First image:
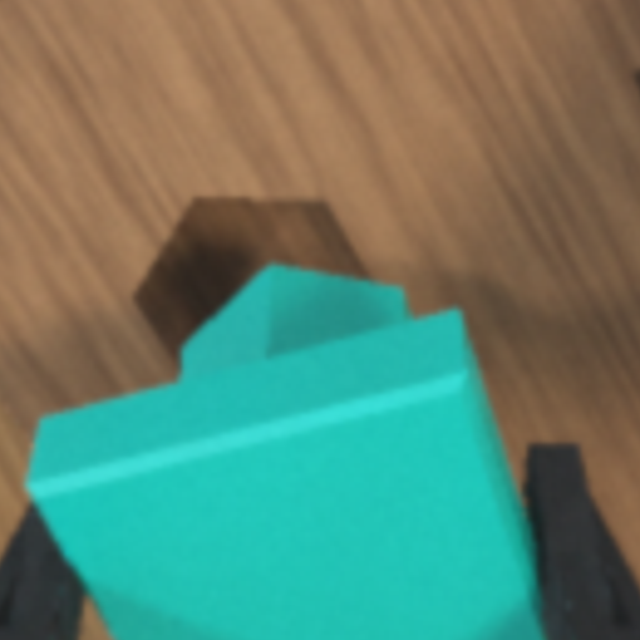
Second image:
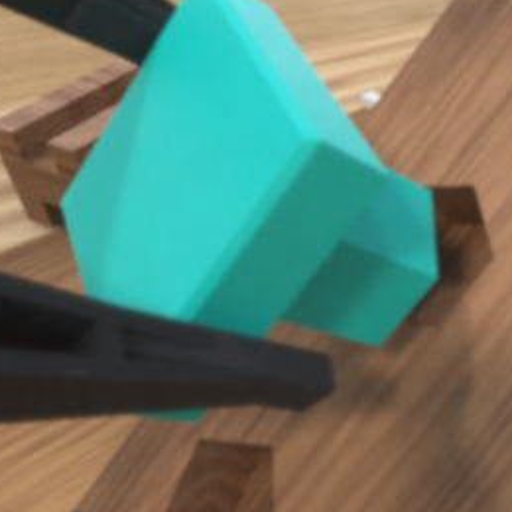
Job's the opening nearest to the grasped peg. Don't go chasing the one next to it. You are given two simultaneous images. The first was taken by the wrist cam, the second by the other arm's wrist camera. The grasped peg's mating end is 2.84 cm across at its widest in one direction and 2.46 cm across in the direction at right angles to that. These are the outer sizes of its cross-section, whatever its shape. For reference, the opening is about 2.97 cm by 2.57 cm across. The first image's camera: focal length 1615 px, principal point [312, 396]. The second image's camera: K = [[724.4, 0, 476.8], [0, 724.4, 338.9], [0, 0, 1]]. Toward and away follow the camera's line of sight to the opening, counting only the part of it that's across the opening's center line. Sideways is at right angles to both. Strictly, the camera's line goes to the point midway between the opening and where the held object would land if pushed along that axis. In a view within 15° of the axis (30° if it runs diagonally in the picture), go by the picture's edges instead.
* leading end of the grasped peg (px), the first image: [312, 368]
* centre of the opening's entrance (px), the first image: [259, 302]
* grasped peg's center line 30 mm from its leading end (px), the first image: [312, 556]
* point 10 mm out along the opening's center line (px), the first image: [254, 341]
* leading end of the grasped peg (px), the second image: [374, 260]
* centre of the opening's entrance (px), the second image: [421, 253]
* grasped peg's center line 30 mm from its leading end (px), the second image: [202, 193]
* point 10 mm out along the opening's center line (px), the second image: [387, 230]
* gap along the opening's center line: 13.3 mm
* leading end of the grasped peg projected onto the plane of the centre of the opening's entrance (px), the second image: [421, 288]
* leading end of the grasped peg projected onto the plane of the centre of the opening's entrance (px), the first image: [315, 315]

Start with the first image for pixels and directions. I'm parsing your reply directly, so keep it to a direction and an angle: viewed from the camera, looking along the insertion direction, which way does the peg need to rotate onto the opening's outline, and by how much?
counterclockwise 11°

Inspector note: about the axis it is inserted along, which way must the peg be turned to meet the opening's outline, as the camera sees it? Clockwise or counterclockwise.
counterclockwise

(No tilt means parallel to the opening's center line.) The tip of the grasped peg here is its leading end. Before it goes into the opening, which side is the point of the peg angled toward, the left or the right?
It's angled toward the left.

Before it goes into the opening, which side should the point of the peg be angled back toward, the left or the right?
It should be angled back toward the right.

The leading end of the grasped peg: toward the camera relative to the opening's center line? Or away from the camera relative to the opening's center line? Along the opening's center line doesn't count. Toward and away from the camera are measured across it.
away

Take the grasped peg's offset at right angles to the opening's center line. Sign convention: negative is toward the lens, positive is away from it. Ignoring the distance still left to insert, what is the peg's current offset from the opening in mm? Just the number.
1.0

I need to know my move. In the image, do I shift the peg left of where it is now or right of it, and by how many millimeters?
Left of it, 6.6 mm

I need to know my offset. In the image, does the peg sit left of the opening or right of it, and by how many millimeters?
Right of it, 6.6 mm

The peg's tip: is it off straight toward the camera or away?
Toward, by 8°.

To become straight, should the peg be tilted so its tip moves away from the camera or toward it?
It should be tilted so its tip moves away from the camera.

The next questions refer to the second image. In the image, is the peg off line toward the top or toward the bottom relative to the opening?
Toward the bottom

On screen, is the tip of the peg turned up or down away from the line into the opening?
up

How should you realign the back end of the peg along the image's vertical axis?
Tilt it up
